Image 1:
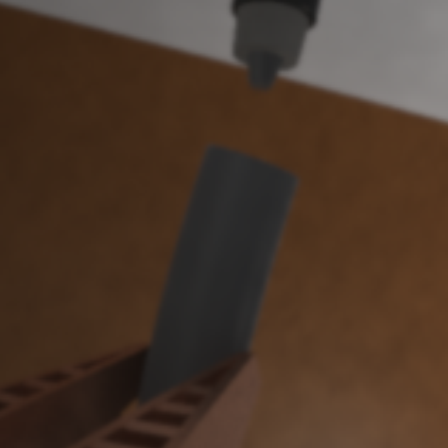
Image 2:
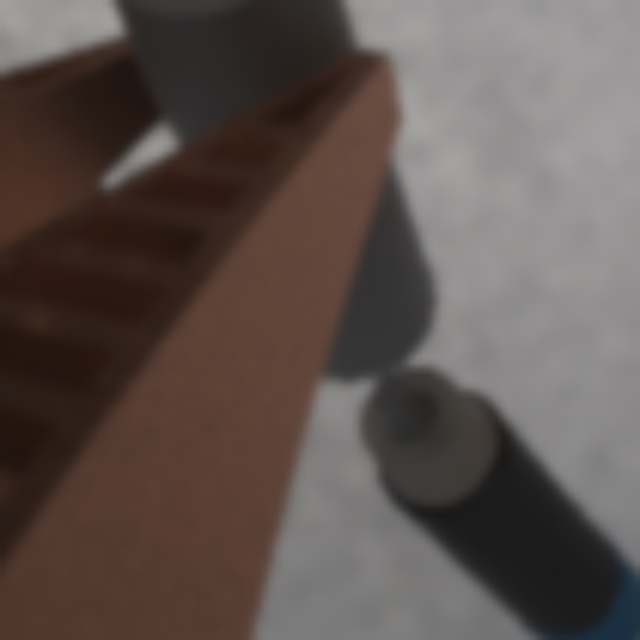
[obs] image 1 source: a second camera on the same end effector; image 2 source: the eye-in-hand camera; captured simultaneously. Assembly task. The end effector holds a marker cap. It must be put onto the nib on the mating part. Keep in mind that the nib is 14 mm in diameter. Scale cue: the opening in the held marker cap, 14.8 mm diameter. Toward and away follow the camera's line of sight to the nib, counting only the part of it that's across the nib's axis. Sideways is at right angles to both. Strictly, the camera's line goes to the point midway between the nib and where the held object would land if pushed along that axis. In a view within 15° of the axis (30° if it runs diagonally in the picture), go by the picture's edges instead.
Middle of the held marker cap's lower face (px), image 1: (253,161)
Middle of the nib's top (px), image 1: (260,86)
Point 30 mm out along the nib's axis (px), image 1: (238,257)
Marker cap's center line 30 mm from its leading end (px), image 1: (204,327)
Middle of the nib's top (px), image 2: (388,391)
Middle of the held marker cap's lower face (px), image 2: (352,302)
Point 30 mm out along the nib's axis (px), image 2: (252,225)
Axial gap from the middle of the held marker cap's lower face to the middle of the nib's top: 12.8 mm
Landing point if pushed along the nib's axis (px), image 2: (405,368)
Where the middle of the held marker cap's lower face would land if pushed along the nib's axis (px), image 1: (263,92)
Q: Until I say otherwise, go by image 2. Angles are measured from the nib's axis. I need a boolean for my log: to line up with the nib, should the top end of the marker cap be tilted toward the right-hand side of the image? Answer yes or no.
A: no
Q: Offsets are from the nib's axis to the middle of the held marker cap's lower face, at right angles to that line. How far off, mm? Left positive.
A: -3.1 mm
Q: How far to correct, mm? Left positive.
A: 3.1 mm
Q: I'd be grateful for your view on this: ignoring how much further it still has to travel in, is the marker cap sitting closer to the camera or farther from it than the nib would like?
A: farther
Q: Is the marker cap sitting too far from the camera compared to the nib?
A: Yes
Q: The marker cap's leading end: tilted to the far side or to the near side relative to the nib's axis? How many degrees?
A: Far side, 12 deg
